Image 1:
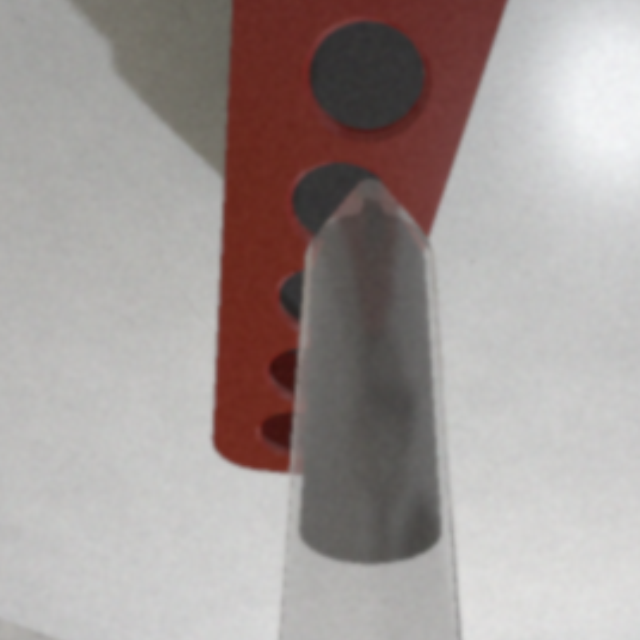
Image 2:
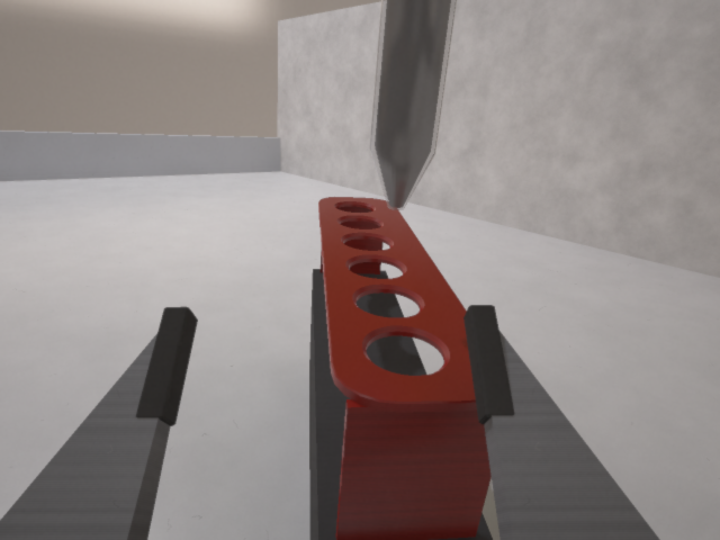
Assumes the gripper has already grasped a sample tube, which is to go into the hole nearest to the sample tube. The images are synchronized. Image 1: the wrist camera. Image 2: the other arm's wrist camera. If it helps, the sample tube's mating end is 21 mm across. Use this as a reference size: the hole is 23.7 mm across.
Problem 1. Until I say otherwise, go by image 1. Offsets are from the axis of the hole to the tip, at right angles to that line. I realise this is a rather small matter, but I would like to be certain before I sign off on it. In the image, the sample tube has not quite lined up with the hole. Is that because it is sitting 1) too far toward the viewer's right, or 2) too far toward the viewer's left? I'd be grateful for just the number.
1
